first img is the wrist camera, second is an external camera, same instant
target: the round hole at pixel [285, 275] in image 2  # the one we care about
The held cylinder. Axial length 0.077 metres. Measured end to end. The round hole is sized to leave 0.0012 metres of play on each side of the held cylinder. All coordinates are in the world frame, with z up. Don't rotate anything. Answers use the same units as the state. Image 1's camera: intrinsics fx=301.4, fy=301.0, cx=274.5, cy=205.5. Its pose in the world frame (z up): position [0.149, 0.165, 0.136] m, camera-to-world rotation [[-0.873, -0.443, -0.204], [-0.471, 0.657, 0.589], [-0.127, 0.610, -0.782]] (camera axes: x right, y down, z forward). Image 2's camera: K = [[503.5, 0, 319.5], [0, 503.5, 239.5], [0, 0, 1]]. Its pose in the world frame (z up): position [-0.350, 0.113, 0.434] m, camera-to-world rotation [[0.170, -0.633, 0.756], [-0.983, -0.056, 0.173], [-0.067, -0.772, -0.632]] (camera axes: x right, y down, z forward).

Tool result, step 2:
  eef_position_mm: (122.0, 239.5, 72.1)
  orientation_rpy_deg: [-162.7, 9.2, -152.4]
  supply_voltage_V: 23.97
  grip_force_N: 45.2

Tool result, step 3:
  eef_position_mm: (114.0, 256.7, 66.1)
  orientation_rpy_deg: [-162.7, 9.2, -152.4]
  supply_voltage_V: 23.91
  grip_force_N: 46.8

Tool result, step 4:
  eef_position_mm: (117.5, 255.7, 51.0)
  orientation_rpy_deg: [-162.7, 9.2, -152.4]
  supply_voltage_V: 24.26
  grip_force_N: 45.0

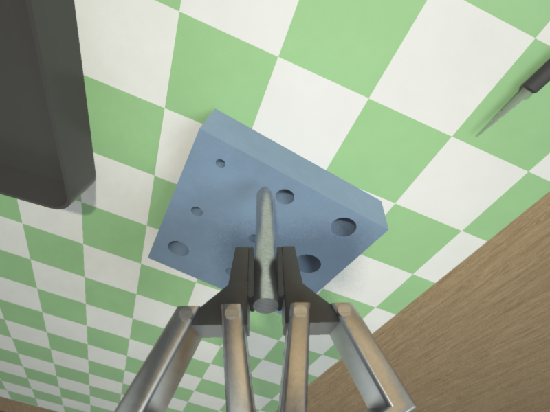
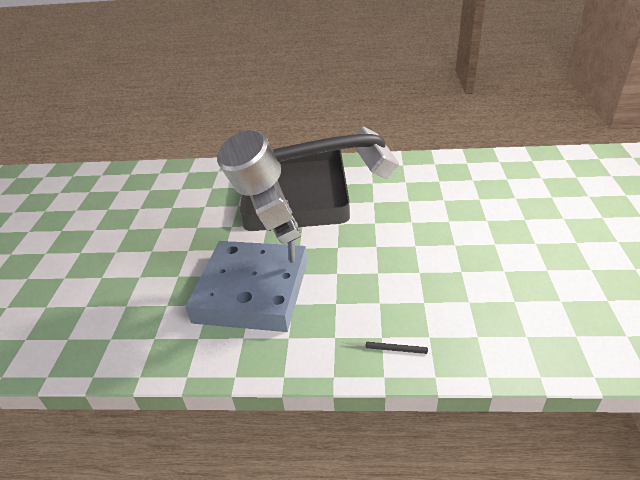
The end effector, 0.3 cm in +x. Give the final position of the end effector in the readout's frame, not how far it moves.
(120.5, 255.7, 51.0)
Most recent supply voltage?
24.26 V
